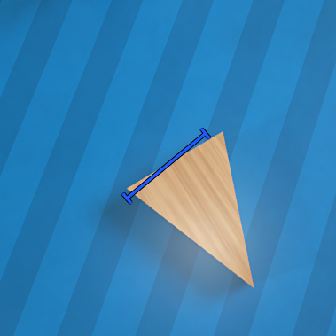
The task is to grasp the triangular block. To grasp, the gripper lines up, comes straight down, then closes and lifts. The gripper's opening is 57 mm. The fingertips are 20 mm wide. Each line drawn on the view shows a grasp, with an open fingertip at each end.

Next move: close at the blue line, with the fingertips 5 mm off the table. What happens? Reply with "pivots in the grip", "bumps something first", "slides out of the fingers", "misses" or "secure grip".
bumps something first
